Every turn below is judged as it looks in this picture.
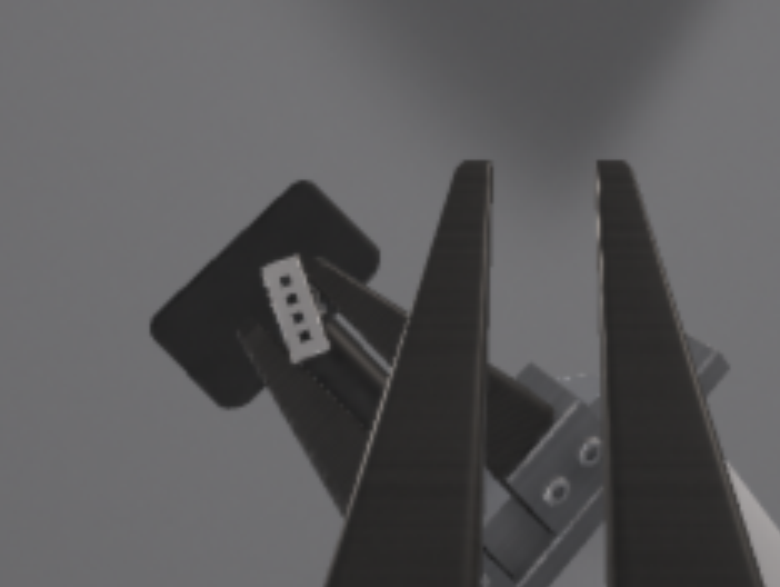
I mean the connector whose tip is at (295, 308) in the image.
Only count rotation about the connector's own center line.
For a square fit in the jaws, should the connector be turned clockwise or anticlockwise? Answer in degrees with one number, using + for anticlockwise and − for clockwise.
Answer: +24.5
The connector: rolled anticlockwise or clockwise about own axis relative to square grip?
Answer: clockwise
